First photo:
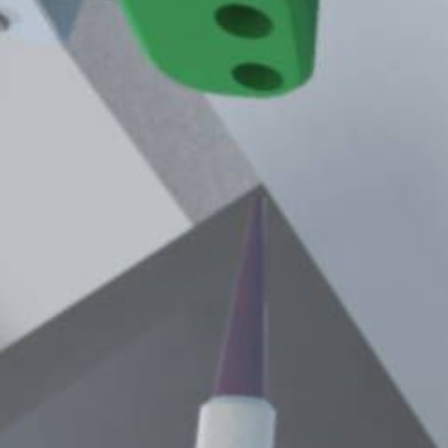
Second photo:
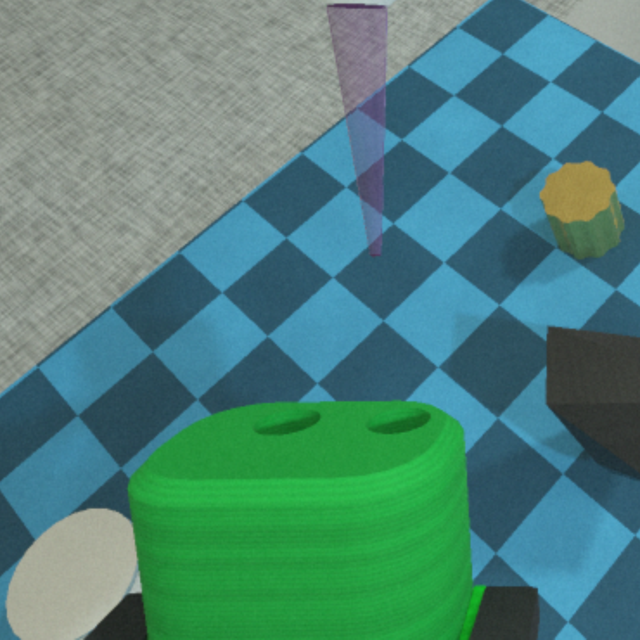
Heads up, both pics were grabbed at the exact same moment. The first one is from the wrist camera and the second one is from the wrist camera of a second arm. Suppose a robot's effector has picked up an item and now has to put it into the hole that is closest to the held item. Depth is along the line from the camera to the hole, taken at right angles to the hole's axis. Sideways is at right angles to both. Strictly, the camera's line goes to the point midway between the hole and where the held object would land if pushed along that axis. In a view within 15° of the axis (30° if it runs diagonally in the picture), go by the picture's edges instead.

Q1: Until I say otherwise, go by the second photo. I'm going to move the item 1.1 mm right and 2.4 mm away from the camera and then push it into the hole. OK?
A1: No. That move goes the wrong way. Move the item 1.1 mm right and 2.4 mm toward the camera. Then guide it straight in.
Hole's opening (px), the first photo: [258, 77]
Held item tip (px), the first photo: [259, 197]
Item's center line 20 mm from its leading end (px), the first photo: [243, 358]
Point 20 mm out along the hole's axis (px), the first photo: [243, 222]
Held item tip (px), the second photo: [375, 255]
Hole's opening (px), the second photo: [398, 420]
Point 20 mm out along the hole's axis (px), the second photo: [385, 233]
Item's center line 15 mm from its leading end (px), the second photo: [364, 108]
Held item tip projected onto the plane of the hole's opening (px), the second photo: [387, 413]
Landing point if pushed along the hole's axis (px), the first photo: [271, 71]
